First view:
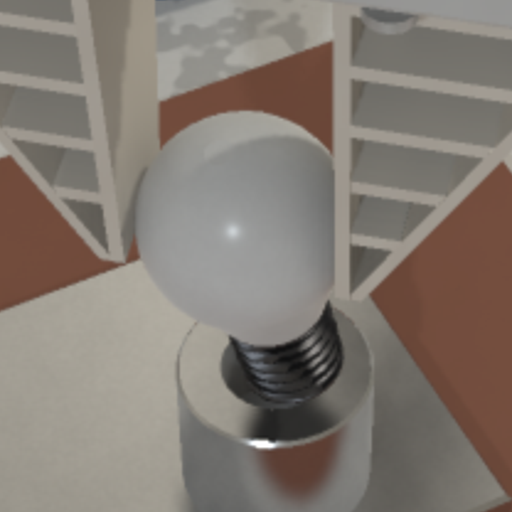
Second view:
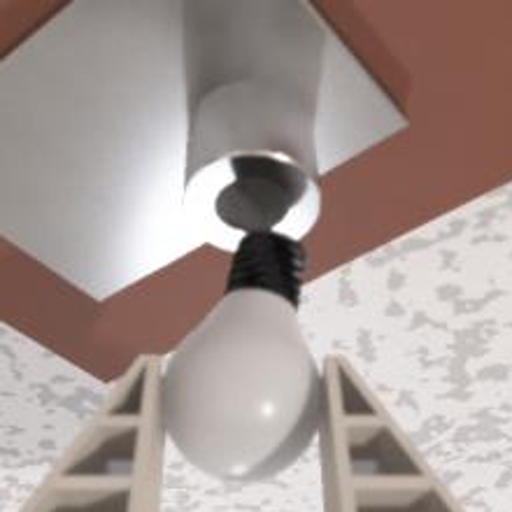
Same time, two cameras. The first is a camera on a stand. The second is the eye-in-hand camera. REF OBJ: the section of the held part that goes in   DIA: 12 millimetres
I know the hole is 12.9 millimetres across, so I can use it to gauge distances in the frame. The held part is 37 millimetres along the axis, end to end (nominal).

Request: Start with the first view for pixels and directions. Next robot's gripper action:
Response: Swing the held part's back end 12 deg right and 4 deg to the far side, pivoting on its leading end. Shift the held part 2.3 mm left and 4.6 mm to the far side. Then slide it straight in.
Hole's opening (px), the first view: (275, 365)
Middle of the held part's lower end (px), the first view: (294, 363)
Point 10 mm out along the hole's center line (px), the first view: (274, 310)
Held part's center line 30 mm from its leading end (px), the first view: (235, 197)
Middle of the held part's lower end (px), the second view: (271, 250)
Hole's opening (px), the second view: (251, 206)
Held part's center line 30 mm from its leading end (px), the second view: (236, 422)
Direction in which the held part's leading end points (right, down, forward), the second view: [0.19, -0.74, 0.65]
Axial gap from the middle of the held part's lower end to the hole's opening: 6.1 mm
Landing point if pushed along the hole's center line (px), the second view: (270, 223)
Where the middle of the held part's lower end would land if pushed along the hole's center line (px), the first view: (294, 396)
